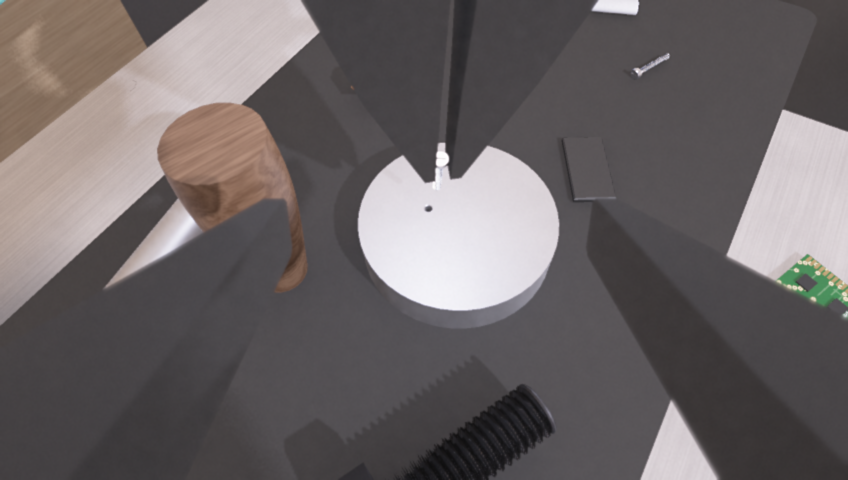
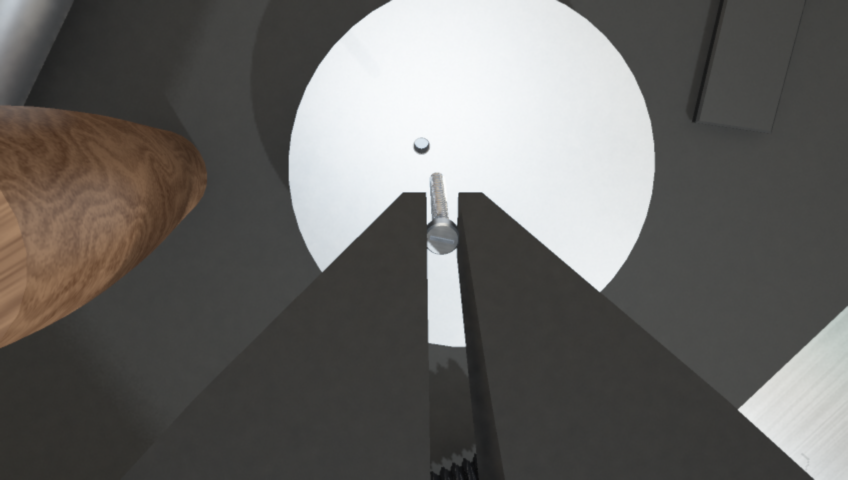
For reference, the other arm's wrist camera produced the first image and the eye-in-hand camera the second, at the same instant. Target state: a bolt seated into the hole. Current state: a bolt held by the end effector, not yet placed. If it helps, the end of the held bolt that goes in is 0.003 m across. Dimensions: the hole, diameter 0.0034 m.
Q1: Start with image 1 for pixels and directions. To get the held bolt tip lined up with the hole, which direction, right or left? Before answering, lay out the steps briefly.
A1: Tip at [436, 187], hole at [428, 208]
Gap along the axis ≈ 20.5 mm
Pushed straight in, it lands at [437, 216]
Its miss has a component of 8.6 px right
Scale that way ≈ 2.38 px/mm
Offset = 8.6 / 2.38 = 3.6 mm
Answer: left

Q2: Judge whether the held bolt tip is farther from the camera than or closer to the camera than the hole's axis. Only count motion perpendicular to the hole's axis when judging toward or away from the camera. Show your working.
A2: Tip at [436, 187], hole at [428, 208]
Gap along the axis ≈ 20.5 mm
Pushed straight in, it lands at [437, 216]
Its miss has a component of 8.4 px closer to the camera
Scale that way ≈ 1.98 px/mm
Offset = 8.4 / 1.98 = 4.2 mm
Answer: closer

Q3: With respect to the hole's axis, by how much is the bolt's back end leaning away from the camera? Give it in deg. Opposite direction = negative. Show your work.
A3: Tip at [436, 187]
20 mm back along its center line: [439, 165]
If it were straight, that would be at [436, 152]
The difference has a component of 11.4 px closer to the camera
At about 2.22 px/mm, that's 11.4 / 2.22 = 5.1 mm
Its back end leans asin(5.1 / 20) = 15° that way, so its tip points farther from the camera
Answer: -15

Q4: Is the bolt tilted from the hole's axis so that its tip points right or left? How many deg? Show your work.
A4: Tip at [436, 187]
20 mm back along its center line: [439, 165]
If it were straight, that would be at [436, 152]
The difference has a component of 2.6 px right
At about 2.86 px/mm, that's 2.6 / 2.86 = 0.9 mm
Its back end leans asin(0.9 / 20) = 3° that way, so its tip points left
Answer: left, 3°
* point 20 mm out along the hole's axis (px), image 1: [427, 179]
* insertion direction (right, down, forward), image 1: [0.03, 0.52, 0.86]
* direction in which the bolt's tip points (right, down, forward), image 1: [-0.02, 0.28, 0.96]
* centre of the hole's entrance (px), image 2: [421, 146]
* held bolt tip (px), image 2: [436, 178]
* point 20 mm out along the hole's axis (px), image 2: [421, 153]
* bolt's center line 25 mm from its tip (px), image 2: [441, 238]
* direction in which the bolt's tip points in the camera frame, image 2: [-0.01, -0.47, 0.88]
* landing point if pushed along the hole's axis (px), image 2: [434, 167]
